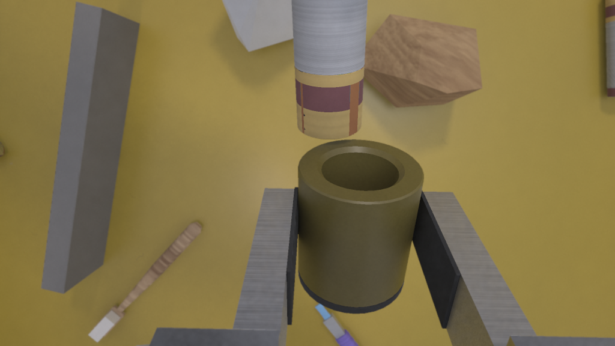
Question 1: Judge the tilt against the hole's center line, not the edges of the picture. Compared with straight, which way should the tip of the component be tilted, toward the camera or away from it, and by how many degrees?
Toward the camera, 2°
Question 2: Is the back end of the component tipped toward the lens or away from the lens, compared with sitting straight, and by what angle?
Toward the lens, 2°
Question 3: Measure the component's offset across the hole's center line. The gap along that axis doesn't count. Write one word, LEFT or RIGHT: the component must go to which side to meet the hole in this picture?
RIGHT
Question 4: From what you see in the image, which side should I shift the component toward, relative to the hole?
The right
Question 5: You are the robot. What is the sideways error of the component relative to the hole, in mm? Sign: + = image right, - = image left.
-9 mm
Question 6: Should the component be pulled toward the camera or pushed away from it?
pulled
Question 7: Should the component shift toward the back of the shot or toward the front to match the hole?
Toward the front
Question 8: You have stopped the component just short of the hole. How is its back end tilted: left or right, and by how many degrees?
Left, 2°
